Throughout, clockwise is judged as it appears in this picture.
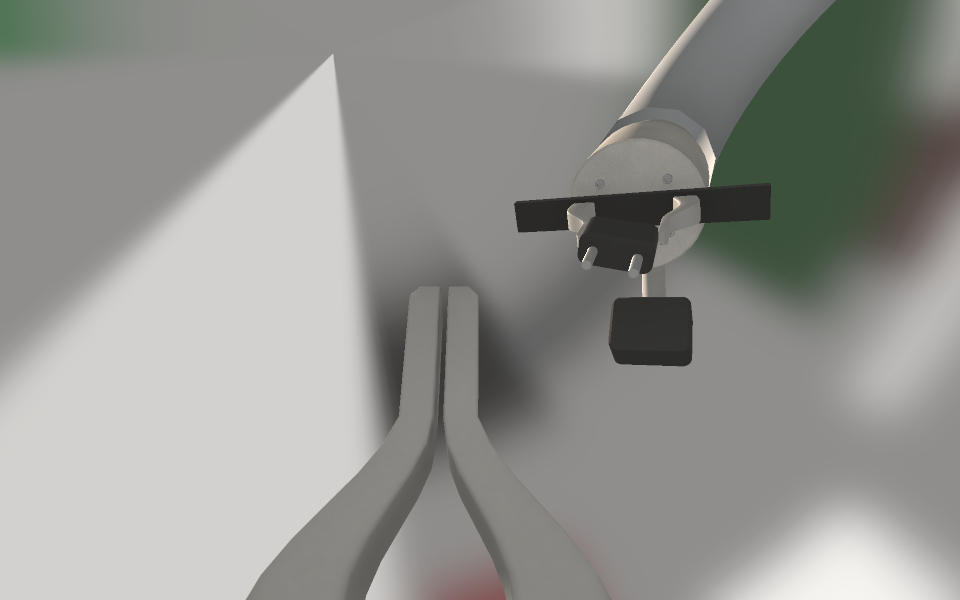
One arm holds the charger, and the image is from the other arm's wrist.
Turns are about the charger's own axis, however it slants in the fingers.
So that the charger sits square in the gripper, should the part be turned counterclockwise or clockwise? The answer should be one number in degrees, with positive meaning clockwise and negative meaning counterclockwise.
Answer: -13
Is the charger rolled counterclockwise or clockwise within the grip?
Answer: Clockwise
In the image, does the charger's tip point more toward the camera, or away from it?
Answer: Toward
